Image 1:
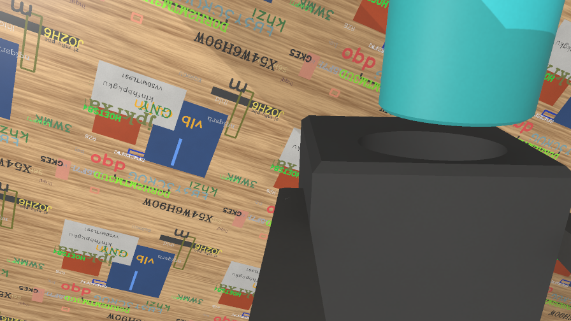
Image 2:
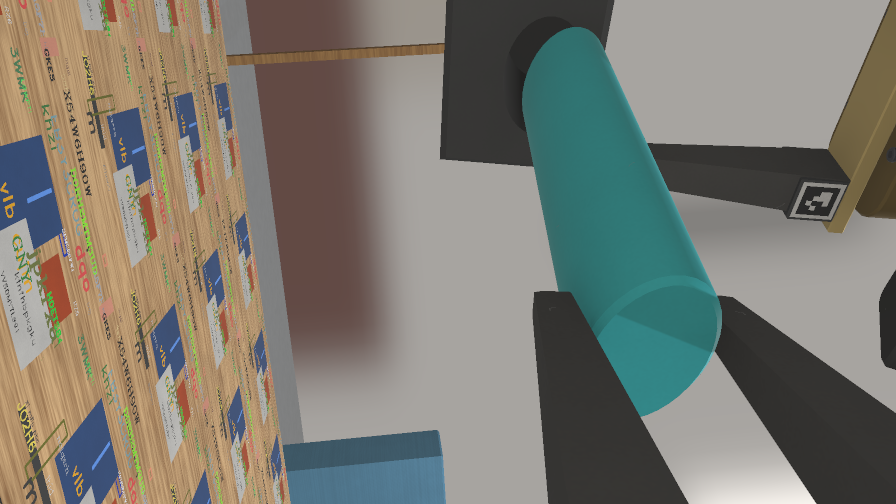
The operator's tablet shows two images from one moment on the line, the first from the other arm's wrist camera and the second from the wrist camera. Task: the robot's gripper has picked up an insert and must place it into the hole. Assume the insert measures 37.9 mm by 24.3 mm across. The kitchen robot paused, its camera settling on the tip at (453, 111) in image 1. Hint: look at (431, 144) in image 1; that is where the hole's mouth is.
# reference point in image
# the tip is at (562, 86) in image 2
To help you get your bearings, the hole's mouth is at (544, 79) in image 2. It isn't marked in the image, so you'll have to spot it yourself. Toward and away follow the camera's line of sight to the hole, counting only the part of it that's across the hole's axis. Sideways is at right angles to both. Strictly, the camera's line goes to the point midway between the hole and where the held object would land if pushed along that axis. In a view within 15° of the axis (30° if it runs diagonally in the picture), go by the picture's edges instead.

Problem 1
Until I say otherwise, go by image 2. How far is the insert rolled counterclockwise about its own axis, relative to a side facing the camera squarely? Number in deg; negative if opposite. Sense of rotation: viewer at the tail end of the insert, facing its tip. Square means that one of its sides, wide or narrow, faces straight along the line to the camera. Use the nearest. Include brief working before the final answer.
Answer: Across its tip, its midline runs from (528, 81) to (597, 91)
Square to the camera, that would run from (528, 98) to (597, 73)
So it's rolled about 30° clockwise
Final answer: -30

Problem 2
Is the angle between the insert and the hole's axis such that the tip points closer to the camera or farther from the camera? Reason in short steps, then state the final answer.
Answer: Tip at (562, 86)
50 mm back along its center line: (590, 175)
If it were straight, that would be at (572, 171)
The difference has a component of 6.6 px farther from the camera
At about 3.47 px/mm, that's 6.6 / 3.47 = 1.9 mm
Its tail end leans asin(1.9 / 50) = 2° that way, so its tip points closer to the camera
Final answer: Closer

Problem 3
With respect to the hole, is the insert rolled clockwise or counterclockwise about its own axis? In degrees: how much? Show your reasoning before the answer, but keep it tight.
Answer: Across its tip, its midline runs from (528, 81) to (597, 91)
Matched to the hole, that would run from (527, 85) to (598, 87)
So it's rolled about 6° clockwise
Final answer: Clockwise, 6°

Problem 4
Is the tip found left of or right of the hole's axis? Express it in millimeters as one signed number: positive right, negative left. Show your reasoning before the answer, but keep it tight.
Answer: Tip at (562, 86), hole at (544, 79)
Gap along the axis ≈ 10.4 mm
Pushed straight in, it lands at (561, 72)
Its miss has a component of 17.3 px right
Scale that way ≈ 3.21 px/mm
Offset = 17.3 / 3.21 = 5.4 mm
Final answer: +5.4

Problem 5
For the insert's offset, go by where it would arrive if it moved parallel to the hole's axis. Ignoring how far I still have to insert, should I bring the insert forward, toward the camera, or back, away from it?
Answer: I should bring it back.

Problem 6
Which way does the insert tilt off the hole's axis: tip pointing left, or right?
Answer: Left

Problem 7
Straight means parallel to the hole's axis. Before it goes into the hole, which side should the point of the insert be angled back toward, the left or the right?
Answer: It should be angled back toward the right.

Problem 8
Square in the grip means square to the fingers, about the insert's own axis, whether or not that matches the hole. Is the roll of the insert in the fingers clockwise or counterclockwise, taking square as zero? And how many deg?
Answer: Clockwise, 6°
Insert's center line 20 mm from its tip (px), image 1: (468, 29)
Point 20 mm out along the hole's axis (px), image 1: (442, 69)
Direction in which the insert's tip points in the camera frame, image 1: [-0.01, 0.90, 0.43]
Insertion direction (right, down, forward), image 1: [-0.03, 0.94, 0.34]
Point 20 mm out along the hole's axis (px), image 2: (546, 107)
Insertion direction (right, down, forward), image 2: [0.08, -0.61, 0.79]
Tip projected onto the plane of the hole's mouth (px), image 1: (447, 150)
